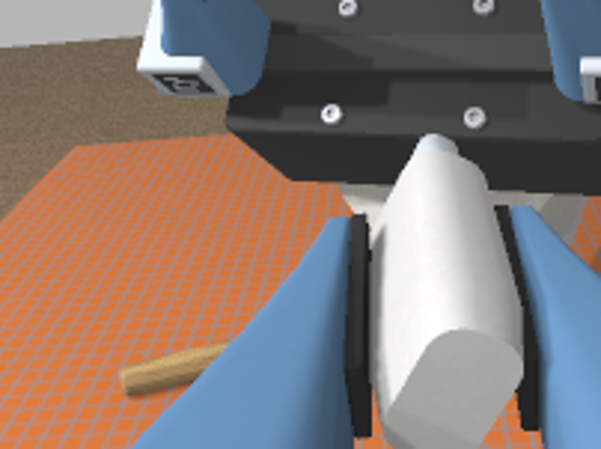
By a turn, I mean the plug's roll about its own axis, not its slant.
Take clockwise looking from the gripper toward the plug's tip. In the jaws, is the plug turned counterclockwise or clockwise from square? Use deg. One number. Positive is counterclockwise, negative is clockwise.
-30
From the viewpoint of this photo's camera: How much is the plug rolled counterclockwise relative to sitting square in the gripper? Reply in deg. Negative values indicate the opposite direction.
-30
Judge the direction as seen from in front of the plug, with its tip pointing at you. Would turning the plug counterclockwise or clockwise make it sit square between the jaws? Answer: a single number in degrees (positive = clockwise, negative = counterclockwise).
30
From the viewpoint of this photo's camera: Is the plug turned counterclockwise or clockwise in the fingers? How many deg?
Clockwise, 30°
